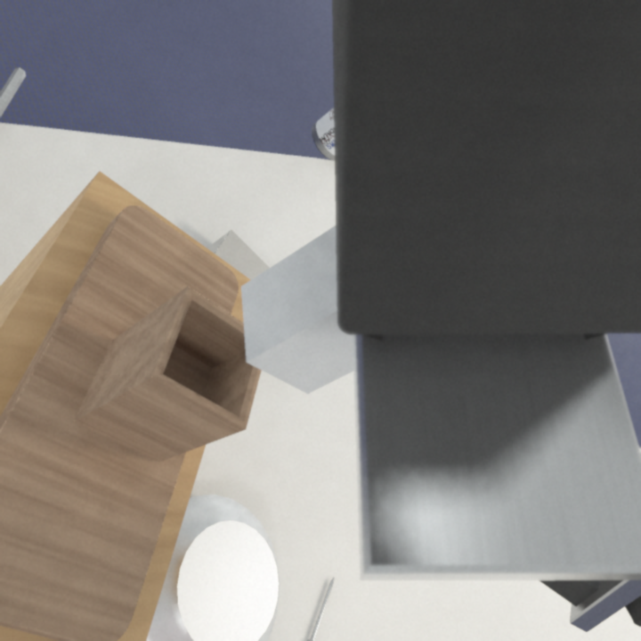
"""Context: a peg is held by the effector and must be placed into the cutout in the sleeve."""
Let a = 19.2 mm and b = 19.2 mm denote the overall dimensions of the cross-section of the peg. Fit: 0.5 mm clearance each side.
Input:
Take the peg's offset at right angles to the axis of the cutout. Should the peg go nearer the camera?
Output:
Yes
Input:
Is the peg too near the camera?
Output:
No
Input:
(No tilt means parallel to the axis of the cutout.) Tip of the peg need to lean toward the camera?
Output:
No
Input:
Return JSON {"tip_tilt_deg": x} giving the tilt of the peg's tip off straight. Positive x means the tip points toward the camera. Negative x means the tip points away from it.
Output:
{"tip_tilt_deg": 14}
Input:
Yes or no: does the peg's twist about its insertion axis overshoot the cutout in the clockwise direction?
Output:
No
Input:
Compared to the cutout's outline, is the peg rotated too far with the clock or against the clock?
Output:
against
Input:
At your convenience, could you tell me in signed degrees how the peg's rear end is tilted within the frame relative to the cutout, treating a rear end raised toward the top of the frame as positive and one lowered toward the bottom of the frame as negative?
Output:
+2°
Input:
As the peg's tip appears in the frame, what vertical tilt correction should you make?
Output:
Tip tilted up
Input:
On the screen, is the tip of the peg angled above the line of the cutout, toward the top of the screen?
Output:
No
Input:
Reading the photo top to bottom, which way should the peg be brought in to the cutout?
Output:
Toward the top
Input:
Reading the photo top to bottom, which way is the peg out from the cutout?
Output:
Toward the bottom
